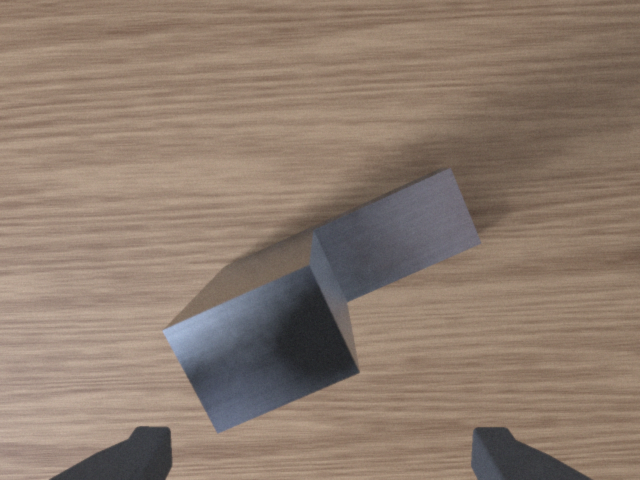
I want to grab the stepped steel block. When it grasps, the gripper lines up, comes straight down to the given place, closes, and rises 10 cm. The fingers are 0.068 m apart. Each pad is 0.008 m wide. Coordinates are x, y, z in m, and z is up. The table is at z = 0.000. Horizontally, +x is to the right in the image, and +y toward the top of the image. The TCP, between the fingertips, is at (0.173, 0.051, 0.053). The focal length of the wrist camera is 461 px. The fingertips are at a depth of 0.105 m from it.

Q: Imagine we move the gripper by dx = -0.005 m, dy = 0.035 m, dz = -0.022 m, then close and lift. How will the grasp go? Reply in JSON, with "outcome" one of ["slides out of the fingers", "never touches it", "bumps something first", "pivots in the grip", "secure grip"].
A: {"outcome": "secure grip"}

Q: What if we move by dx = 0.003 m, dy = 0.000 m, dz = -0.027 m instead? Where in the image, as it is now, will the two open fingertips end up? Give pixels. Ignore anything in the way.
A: (211, 390) and (450, 391)
